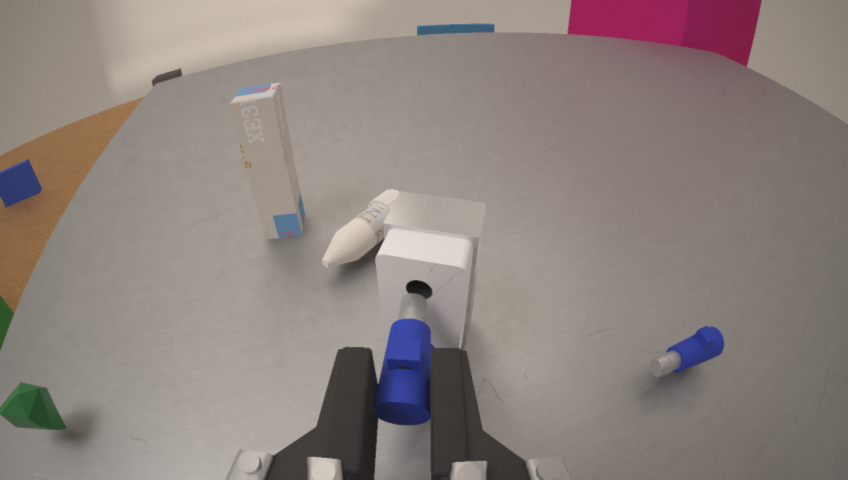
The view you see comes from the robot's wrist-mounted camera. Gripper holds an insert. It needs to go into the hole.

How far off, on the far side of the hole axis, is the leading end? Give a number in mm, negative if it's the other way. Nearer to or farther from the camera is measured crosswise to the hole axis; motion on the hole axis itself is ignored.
2.5
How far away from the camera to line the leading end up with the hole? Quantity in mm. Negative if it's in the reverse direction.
-2.5
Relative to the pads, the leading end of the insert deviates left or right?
Right
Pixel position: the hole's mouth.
(419, 289)
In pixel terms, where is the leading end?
(413, 301)
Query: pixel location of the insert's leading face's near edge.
(416, 293)
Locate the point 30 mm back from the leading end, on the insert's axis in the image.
(403, 391)
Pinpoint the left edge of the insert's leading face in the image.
(400, 299)
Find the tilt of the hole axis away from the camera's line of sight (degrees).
48.8 deg
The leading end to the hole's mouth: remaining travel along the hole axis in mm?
2.9 mm
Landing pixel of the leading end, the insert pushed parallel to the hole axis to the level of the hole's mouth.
(416, 294)
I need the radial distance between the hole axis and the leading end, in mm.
2.5 mm
